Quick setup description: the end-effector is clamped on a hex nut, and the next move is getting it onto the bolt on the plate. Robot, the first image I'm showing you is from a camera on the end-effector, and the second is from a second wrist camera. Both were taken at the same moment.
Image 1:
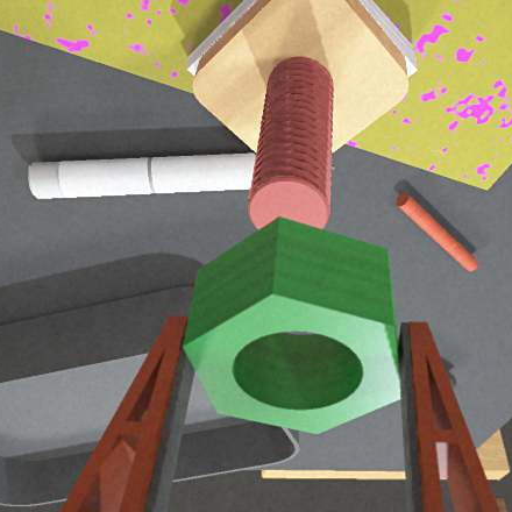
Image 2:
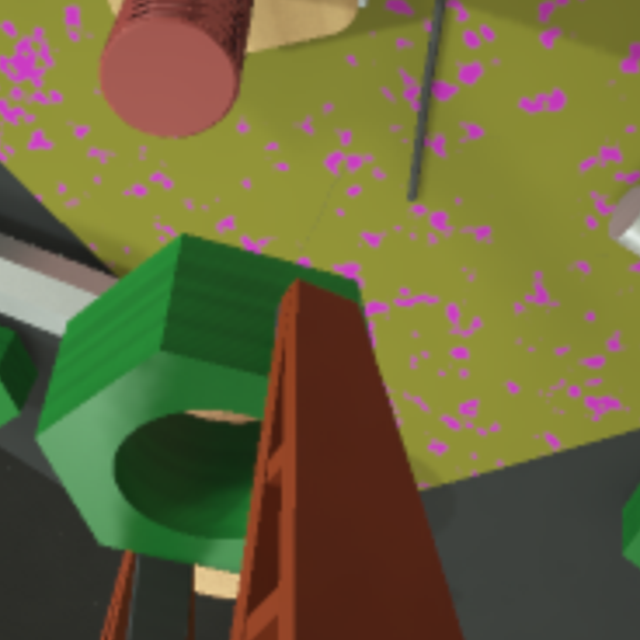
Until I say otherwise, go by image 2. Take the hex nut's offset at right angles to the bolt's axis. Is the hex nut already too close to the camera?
No
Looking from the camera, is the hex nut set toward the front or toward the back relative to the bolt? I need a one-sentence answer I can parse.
It is set toward the back.
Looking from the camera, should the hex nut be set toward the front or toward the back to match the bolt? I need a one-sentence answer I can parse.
It should be set toward the front.
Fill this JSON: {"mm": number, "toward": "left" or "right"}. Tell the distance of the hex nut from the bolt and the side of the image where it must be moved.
{"mm": 14, "toward": "left"}
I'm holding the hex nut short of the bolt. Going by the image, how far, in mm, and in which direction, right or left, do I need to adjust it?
14 mm, left
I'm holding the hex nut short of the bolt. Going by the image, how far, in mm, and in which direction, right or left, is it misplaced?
14 mm, right
